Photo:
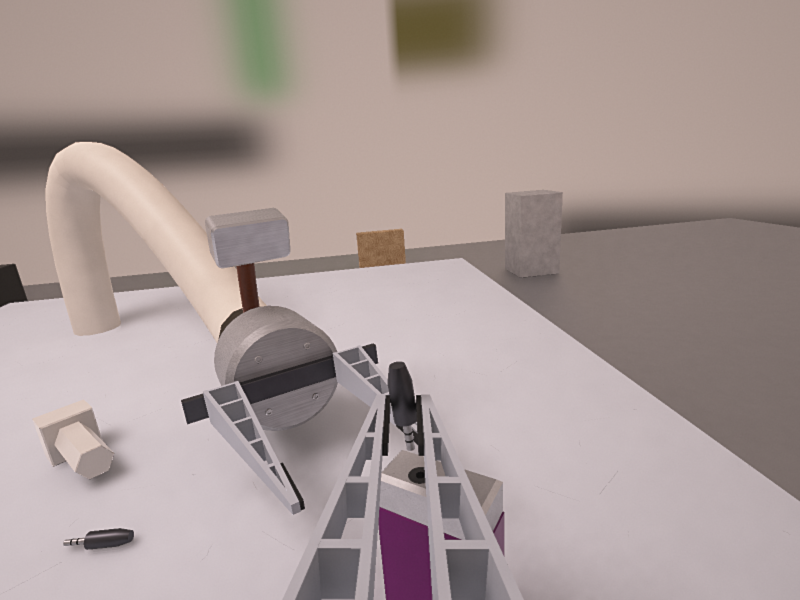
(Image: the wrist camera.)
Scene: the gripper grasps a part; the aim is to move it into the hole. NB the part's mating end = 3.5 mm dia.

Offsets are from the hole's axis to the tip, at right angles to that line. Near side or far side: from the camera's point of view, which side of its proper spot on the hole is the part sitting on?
Far side

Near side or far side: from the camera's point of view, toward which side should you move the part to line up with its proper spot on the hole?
Near side

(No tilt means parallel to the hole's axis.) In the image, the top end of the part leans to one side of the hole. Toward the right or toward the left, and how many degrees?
Toward the left, 5°

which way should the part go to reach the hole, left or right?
right

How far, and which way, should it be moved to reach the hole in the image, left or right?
3.1 mm right
